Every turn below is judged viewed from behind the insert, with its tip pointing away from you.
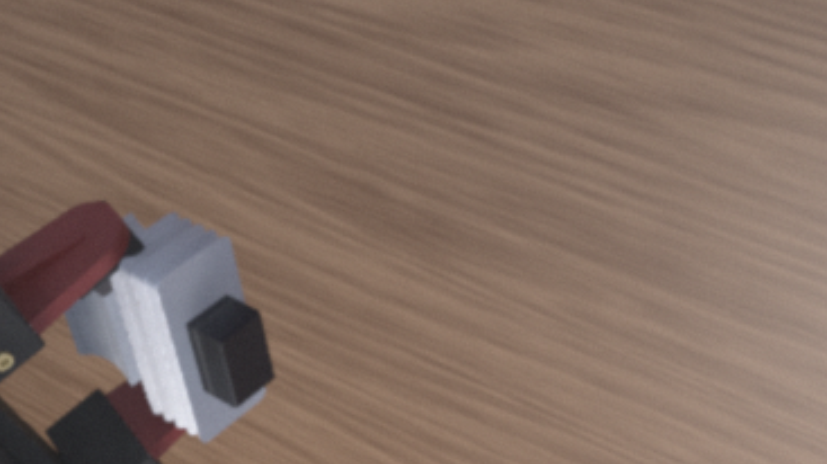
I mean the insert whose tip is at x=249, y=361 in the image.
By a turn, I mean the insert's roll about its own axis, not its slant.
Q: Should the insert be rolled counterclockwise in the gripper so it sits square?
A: no
